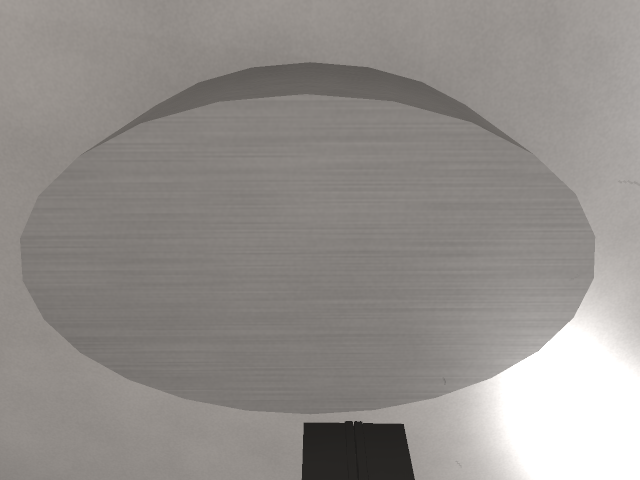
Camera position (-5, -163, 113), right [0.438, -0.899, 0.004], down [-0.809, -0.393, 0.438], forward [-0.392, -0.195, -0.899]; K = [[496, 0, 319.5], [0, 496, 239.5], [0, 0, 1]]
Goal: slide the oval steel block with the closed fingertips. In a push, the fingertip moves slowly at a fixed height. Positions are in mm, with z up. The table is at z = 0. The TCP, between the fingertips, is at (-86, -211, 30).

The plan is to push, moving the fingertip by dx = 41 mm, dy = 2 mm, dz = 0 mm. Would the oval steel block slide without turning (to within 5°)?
No
